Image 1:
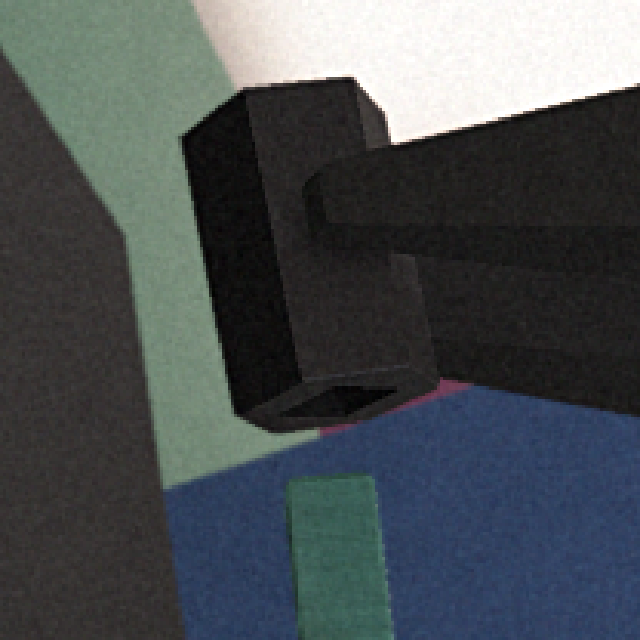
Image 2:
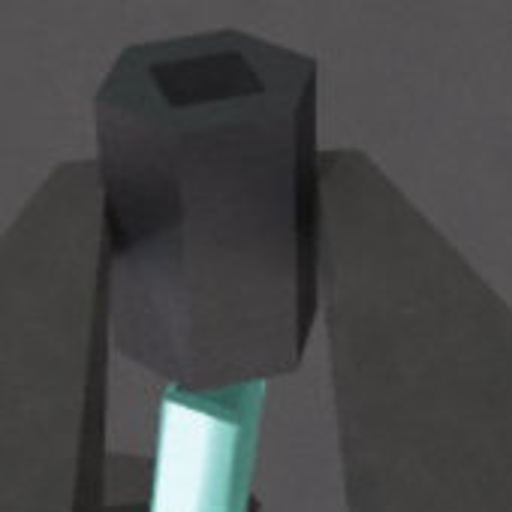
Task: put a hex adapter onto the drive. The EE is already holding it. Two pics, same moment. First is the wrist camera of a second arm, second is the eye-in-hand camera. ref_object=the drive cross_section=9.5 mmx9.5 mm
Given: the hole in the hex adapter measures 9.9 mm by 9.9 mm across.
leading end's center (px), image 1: (338, 402)
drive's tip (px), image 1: (327, 487)
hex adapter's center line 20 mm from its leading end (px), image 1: (303, 223)
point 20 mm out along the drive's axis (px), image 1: (308, 316)
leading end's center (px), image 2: (216, 330)
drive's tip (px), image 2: (215, 379)
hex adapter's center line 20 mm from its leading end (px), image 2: (210, 173)
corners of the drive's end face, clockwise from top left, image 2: (196, 346), (260, 368), (235, 413), (170, 390)
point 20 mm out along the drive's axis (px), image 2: (232, 248)
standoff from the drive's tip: 9.6 mm
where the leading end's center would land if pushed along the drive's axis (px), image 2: (209, 391)
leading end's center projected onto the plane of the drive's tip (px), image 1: (348, 486)
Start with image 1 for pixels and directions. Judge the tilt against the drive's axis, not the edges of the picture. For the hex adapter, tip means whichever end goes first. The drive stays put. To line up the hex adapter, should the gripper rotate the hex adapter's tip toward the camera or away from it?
Rotate the tip 10° toward the camera.
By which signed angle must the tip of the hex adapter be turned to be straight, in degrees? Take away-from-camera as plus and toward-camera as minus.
-10°
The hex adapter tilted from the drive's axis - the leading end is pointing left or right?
right
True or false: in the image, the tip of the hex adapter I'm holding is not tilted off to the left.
True
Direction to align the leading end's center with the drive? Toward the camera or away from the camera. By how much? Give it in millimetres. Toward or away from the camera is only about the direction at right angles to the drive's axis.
0.2 mm toward
